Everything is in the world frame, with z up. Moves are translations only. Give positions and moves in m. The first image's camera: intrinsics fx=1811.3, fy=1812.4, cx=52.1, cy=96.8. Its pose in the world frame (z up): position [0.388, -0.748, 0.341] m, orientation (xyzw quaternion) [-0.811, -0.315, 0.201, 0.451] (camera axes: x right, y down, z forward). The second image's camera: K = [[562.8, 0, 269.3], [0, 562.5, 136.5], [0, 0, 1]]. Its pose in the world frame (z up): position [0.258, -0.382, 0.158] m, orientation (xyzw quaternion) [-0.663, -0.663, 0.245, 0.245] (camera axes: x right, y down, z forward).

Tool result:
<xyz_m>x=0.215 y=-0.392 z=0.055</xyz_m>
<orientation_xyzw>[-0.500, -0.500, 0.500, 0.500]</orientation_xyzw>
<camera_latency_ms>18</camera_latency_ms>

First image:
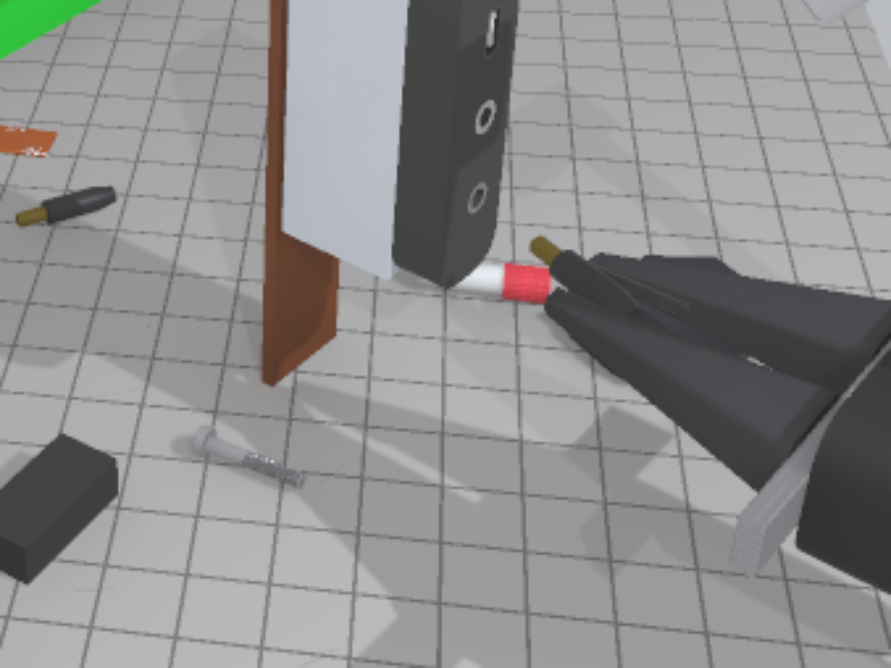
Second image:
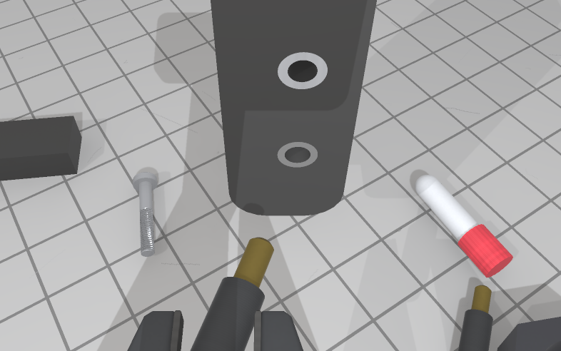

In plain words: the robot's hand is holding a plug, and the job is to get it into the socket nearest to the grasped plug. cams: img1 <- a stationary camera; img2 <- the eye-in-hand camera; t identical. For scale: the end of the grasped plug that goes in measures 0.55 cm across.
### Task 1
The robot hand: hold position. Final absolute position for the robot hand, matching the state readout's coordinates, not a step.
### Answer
x=0.215 y=-0.392 z=0.055
